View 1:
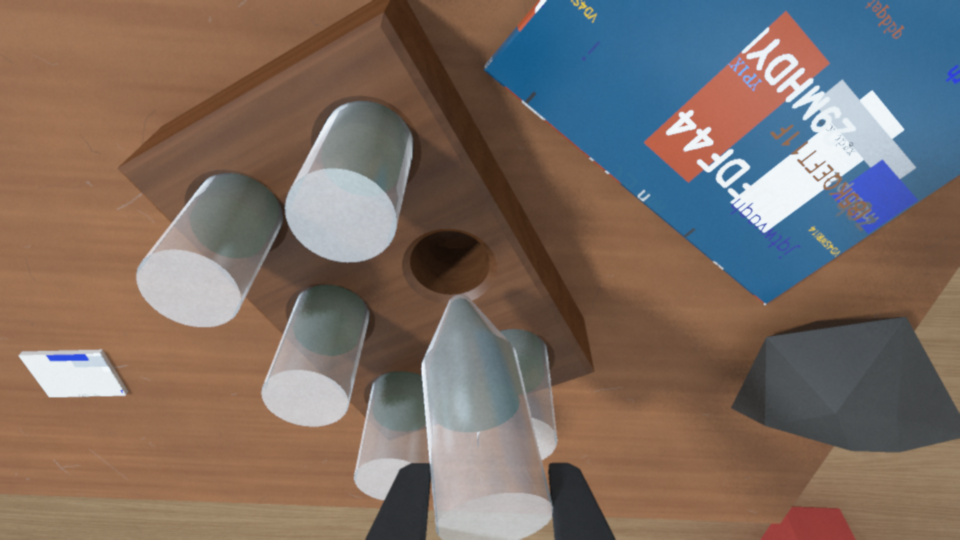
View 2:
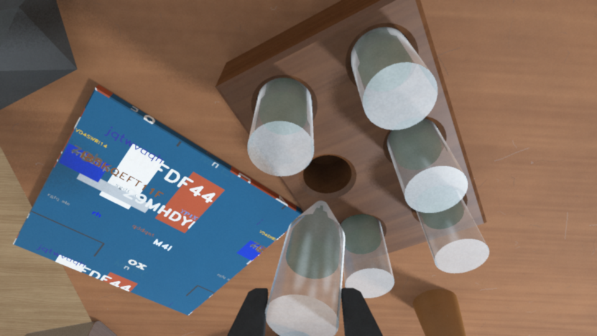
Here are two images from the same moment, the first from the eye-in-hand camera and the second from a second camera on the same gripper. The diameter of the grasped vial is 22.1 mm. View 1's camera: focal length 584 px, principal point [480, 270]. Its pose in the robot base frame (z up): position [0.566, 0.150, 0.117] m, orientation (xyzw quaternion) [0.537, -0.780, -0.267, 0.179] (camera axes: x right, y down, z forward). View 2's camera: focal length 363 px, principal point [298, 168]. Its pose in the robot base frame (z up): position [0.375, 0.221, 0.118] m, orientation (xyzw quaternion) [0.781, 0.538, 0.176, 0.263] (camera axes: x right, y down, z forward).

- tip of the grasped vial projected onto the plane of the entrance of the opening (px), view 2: [319, 181]
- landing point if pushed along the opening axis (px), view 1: [461, 262]
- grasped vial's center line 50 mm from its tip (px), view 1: [489, 488]
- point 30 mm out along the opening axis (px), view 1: [443, 344]
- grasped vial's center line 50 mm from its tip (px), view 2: [304, 302]
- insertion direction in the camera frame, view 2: [0.01, -0.60, 0.80]
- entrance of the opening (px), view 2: [327, 177]
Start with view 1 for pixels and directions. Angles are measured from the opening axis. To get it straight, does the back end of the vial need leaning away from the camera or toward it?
Toward the camera
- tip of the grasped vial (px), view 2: [321, 205]
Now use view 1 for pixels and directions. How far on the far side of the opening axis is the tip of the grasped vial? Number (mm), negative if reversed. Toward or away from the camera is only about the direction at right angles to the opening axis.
-2.3
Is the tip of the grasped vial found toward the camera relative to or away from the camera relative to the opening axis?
toward
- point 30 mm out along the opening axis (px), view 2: [331, 225]
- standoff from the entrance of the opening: 16.9 mm
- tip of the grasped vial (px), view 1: [459, 302]
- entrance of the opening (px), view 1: [449, 268]
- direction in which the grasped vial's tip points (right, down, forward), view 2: [0.16, -0.51, 0.85]
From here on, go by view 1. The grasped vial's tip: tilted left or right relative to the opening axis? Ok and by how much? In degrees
left, 9.0°
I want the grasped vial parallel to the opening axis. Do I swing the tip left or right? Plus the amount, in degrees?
right, 9.0°
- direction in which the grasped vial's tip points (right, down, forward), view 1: [-0.14, -0.68, 0.72]
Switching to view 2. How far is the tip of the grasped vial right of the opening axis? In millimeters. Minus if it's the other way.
-3.7
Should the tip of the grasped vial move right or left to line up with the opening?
right
